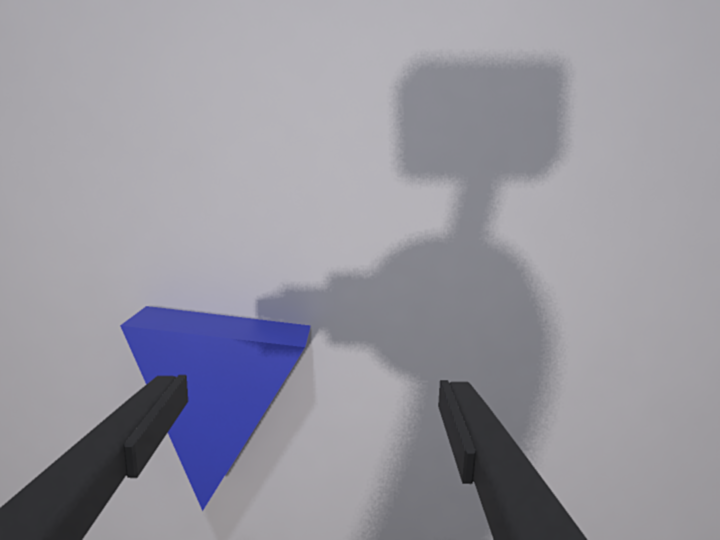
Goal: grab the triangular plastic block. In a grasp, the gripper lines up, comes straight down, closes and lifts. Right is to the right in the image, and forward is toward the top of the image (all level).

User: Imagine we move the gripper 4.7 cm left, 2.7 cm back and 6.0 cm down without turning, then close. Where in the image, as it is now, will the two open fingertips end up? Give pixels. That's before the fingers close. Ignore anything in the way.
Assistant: (126, 379) and (293, 383)

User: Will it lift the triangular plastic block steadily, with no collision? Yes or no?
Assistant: Yes

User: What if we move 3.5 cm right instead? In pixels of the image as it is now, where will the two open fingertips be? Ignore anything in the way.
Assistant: (320, 387) and (570, 392)

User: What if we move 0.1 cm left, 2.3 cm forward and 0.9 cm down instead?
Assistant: (189, 295) and (433, 300)
